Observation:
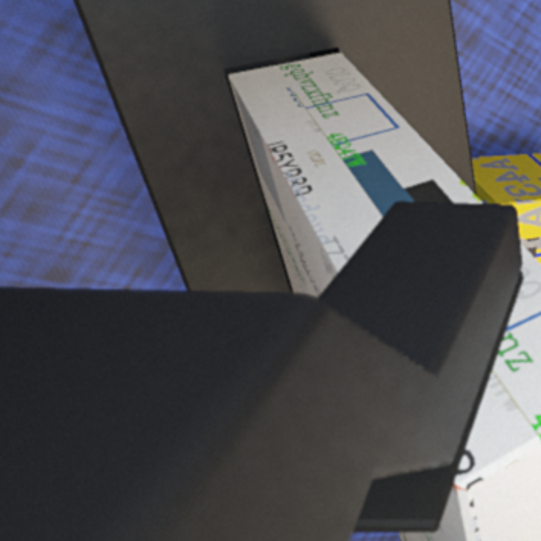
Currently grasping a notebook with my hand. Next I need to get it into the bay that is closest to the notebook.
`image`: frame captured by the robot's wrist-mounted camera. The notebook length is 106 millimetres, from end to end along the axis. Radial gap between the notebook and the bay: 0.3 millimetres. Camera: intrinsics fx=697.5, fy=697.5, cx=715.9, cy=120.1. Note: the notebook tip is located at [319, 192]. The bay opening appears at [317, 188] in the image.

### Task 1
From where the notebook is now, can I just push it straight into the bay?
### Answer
Yes. It's lined up and straight, so slide it straight in.
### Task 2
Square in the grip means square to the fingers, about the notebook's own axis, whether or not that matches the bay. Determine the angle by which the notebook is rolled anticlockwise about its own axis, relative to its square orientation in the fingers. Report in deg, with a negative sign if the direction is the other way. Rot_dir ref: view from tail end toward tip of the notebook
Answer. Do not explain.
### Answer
0
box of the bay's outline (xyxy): [222, 46, 389, 315]
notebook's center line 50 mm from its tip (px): [402, 326]
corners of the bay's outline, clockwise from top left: [222, 68], [338, 46], [389, 279], [297, 315]
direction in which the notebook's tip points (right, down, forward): [-0.65, -0.37, 0.66]
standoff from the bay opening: 2.1 mm
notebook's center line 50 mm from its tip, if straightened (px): [402, 326]
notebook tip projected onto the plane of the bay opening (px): [317, 188]
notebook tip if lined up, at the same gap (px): [319, 192]
